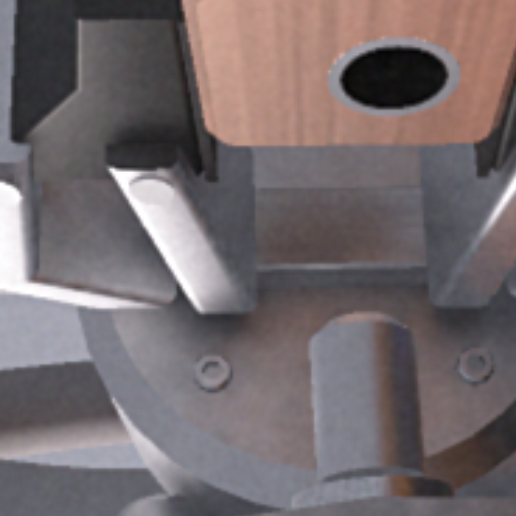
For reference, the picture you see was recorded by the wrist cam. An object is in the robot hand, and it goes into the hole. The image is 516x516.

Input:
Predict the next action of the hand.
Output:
Tilt the object's rear end 2.3 degrees away from the camera, pivoting on its tip. Move the object 3.7 mm right and 0.5 mm away from the camera. Then push it straight in.
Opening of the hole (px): (394, 78)
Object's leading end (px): (361, 327)
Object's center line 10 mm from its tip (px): (369, 447)
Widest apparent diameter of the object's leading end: 73 px
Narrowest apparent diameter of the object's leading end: 29 px
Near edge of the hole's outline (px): (393, 45)
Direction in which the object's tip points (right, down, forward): [-0.07, -0.97, 0.23]
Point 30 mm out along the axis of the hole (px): (413, 423)
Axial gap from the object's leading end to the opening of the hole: 22.0 mm
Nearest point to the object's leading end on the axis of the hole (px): (408, 327)
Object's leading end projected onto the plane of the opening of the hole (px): (349, 77)
